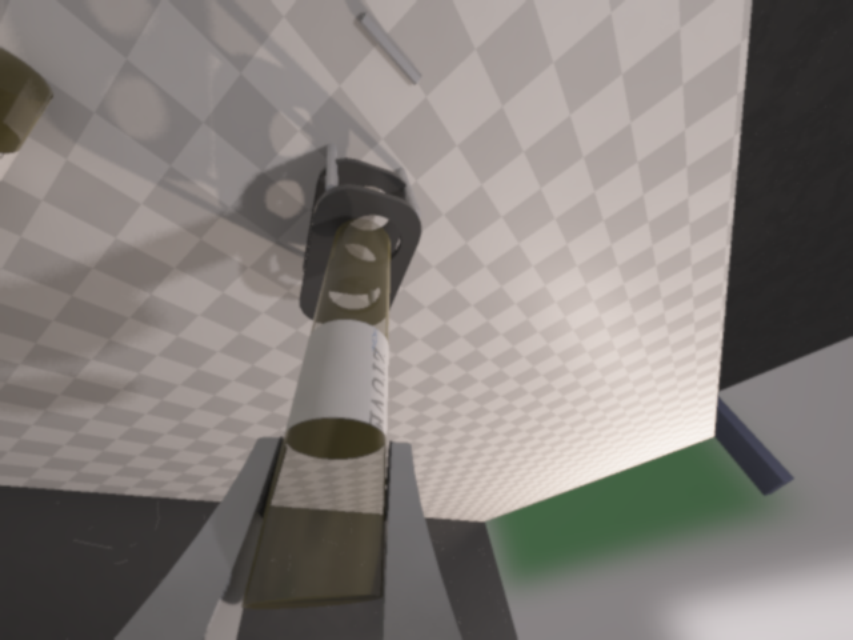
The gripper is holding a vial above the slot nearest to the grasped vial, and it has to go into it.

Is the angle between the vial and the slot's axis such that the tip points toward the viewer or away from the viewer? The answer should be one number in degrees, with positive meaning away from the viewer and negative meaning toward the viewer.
1
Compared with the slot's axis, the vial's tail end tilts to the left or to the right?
left
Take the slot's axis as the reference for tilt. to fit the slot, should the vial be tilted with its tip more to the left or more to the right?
left
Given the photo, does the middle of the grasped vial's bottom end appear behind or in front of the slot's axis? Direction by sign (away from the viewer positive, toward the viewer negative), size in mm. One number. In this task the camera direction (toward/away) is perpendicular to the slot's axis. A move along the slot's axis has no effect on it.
-5
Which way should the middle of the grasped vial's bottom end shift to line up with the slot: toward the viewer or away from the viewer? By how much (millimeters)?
5 mm away
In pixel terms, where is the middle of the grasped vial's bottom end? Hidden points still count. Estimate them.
(362, 243)
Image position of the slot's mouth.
(372, 242)
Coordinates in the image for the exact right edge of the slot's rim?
(401, 239)
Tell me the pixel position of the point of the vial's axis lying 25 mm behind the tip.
(358, 277)
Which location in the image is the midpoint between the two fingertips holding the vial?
(337, 444)
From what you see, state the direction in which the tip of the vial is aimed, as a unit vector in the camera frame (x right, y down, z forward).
[-0.07, -0.71, 0.70]
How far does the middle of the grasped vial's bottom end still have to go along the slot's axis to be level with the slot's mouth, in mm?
7 mm
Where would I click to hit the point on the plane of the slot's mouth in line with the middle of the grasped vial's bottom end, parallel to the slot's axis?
(361, 234)
